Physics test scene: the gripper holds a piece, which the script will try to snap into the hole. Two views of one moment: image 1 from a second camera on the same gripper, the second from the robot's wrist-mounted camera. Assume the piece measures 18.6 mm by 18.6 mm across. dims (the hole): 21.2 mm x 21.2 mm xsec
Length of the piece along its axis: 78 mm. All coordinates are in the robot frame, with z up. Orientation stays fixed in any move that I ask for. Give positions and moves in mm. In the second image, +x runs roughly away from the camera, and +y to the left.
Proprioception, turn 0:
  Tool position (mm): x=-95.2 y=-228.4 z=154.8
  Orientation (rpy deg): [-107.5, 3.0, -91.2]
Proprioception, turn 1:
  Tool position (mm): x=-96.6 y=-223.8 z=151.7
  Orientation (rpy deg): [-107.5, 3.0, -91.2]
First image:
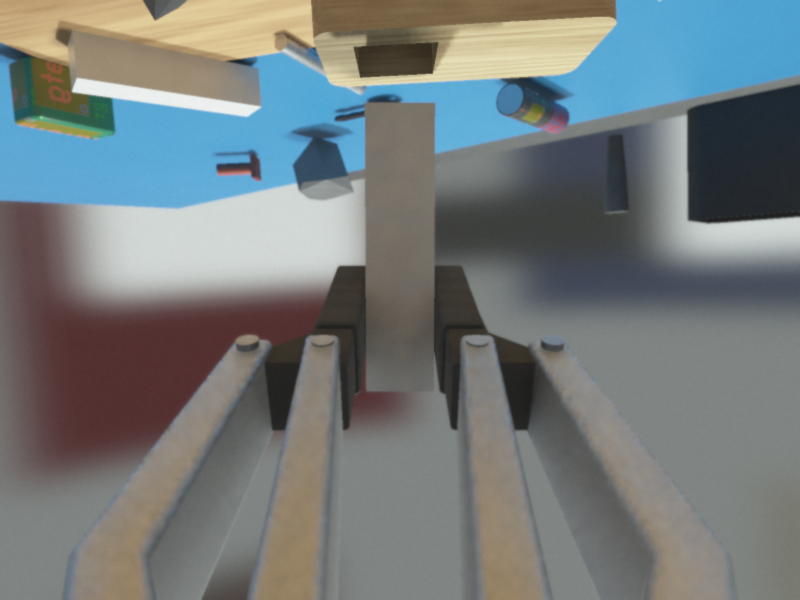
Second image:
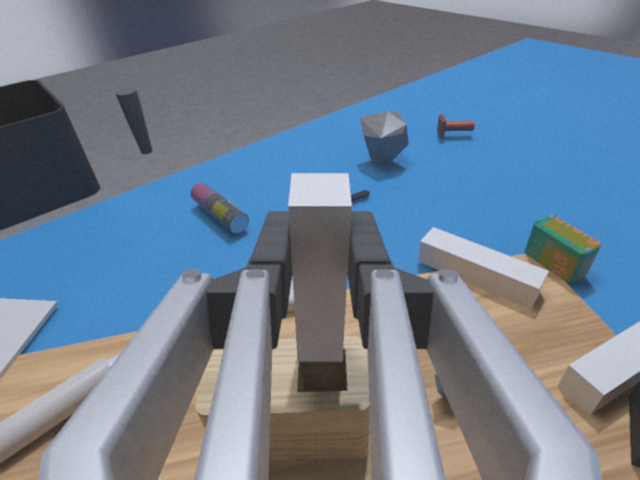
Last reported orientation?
[-107.5, 3.0, -91.2]
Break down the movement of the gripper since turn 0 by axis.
x=-1.4 y=4.6 z=-3.1
